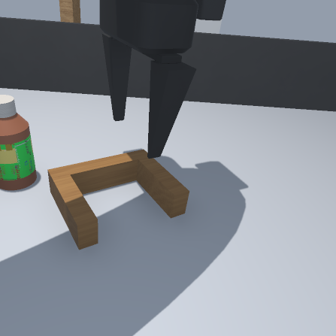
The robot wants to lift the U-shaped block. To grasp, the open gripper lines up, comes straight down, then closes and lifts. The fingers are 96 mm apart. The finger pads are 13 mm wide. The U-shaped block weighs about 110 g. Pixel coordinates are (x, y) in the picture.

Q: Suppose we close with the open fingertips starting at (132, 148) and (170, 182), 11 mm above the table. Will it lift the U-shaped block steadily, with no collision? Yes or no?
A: No
